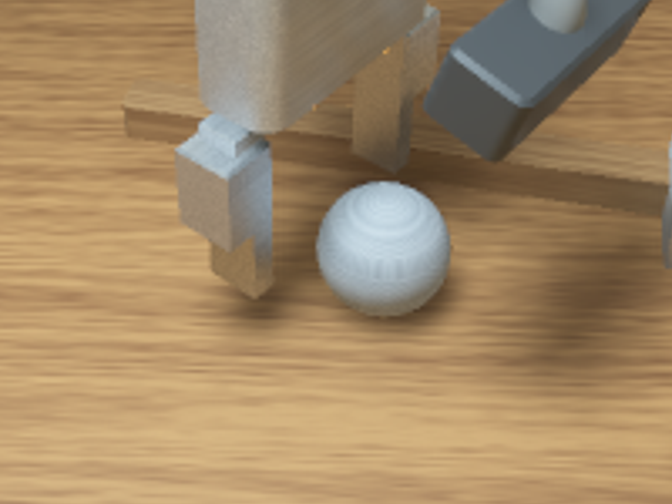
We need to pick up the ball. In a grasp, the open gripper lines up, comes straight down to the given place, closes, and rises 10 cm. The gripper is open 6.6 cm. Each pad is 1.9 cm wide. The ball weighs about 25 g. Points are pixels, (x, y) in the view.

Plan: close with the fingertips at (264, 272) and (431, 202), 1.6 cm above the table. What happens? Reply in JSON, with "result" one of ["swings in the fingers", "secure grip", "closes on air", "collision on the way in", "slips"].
{"result": "secure grip"}
